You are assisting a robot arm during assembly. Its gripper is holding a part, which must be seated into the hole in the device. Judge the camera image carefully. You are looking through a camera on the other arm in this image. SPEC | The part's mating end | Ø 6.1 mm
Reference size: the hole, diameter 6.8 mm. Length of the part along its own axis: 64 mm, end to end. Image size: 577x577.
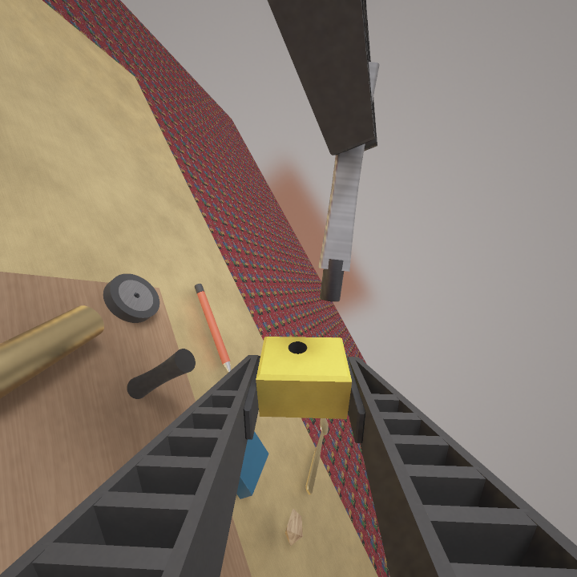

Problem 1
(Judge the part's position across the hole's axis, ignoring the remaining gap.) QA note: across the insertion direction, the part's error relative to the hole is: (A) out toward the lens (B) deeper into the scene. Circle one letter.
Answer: A
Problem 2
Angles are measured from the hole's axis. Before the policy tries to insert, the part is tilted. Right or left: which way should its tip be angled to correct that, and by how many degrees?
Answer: Right, 5 degrees
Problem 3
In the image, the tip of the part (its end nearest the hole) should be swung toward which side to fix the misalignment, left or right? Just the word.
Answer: right
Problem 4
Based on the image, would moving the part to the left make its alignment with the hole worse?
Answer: No
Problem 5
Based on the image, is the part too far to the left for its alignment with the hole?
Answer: No
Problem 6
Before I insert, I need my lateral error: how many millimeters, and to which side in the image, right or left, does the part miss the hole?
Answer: 9.8 mm, right
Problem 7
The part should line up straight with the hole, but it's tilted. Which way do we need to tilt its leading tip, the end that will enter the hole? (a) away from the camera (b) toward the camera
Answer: a
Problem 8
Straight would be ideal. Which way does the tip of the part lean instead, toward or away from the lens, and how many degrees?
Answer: Toward the lens, 19°
